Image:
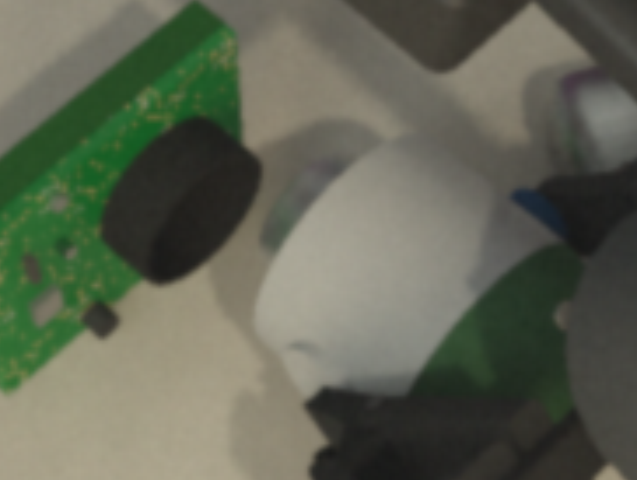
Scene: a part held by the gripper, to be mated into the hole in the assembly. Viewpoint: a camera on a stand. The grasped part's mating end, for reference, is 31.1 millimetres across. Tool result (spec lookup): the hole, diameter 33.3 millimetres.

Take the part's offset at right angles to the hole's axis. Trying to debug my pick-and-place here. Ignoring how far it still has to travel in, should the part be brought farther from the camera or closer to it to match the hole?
Closer

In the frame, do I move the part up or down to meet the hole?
down

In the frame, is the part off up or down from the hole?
up
